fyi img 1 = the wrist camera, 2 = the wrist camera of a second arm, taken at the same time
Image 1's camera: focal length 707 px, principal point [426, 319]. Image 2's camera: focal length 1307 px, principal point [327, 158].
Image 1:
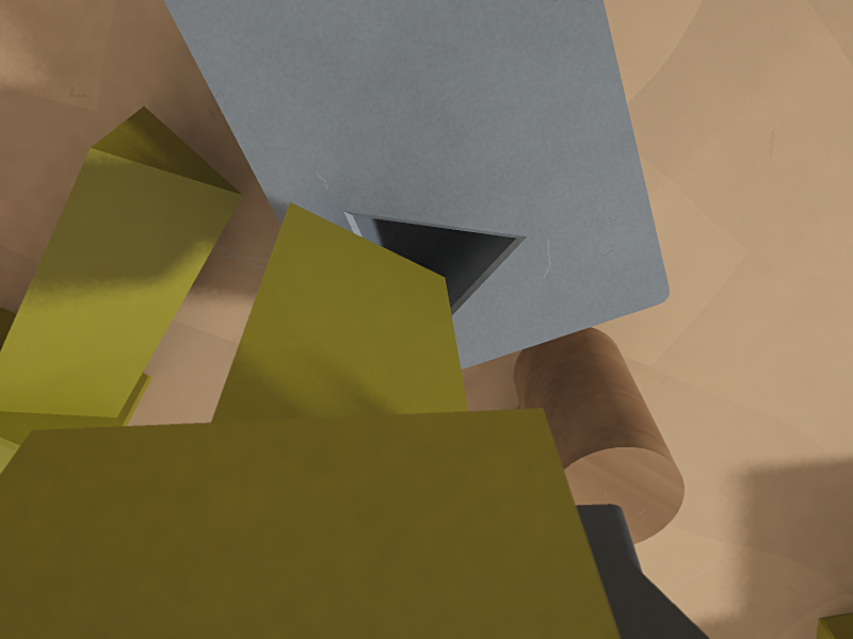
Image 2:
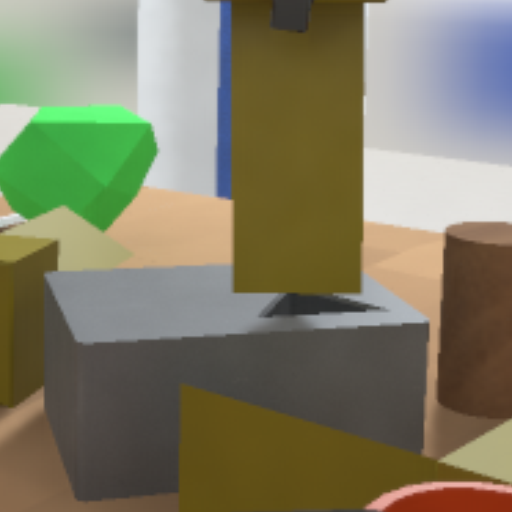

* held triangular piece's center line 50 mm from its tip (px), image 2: [299, 83]
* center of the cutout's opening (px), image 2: [311, 303]

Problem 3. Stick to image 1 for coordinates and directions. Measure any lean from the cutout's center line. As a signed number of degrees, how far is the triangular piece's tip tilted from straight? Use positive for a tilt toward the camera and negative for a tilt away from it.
-1.9°

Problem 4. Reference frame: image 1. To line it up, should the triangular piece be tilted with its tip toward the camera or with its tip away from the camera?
Tilt it 1.9° with its tip toward the camera.
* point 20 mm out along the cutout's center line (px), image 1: [432, 323]

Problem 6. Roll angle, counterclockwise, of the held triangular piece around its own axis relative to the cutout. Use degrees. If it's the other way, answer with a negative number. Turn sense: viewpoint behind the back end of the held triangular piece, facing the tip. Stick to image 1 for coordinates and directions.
-19.9

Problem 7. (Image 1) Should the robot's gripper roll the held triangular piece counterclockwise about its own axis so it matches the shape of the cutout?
yes
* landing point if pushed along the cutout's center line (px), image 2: [297, 318]
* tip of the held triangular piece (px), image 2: [298, 284]
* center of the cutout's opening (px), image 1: [427, 271]

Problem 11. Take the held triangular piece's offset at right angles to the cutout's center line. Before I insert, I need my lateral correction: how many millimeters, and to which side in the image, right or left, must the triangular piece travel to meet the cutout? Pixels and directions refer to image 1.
15 mm, right

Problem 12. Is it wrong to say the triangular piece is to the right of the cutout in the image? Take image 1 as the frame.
Yes
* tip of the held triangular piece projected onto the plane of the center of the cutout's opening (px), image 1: [350, 260]

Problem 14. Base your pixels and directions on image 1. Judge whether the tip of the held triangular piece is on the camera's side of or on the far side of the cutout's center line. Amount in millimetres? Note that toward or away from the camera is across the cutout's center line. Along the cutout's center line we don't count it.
camera's side, 2 mm

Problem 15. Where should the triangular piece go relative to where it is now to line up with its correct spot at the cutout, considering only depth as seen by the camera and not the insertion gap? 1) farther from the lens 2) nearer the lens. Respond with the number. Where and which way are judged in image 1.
1
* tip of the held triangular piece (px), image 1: [347, 281]
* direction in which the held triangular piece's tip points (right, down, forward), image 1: [-0.05, -0.48, 0.88]

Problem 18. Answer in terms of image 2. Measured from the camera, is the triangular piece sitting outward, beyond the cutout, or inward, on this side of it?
Inward

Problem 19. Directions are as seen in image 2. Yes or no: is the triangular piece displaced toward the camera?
Yes

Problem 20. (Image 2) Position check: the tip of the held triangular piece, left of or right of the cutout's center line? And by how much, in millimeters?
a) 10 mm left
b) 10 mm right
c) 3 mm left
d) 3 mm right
c
